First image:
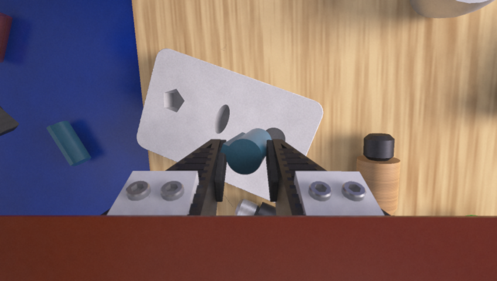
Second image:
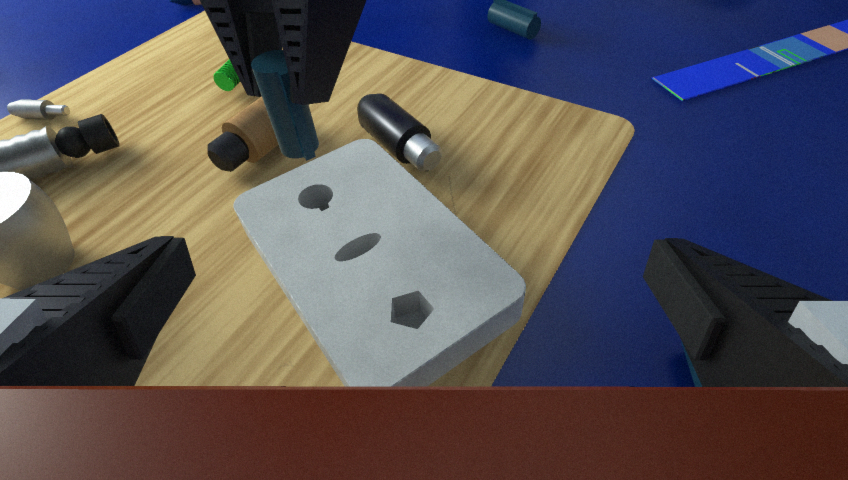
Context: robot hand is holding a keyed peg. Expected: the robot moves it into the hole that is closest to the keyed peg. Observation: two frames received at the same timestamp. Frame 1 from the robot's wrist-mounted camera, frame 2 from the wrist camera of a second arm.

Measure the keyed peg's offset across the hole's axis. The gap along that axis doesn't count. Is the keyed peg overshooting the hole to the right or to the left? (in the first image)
left

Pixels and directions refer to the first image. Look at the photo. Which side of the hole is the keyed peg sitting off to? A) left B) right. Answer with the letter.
A

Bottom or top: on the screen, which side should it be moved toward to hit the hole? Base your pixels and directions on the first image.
bottom

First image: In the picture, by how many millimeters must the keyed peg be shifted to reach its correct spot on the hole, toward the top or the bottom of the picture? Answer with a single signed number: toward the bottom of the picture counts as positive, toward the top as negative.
+3.3 mm
